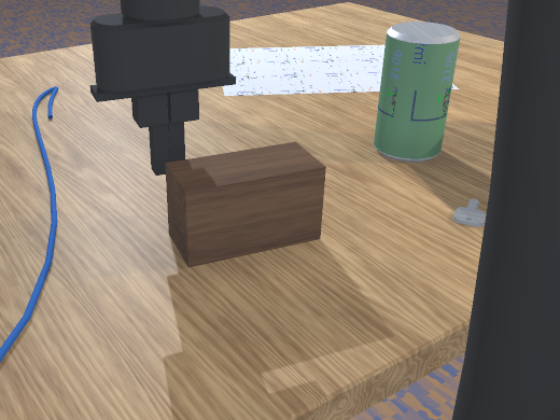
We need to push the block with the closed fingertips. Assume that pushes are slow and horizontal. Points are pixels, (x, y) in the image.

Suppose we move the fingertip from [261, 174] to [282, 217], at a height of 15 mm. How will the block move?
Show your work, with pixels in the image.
In the image, it goes mostly down.
The center of mass is at [244, 201]. Projected to the push's height, it's at [244, 220].
The push's line passes right of the center of mass.
Pushing down, right of the center of mass, turns it clockwise.
Answer: It slides, and turns clockwise by about 30° (seen from above).
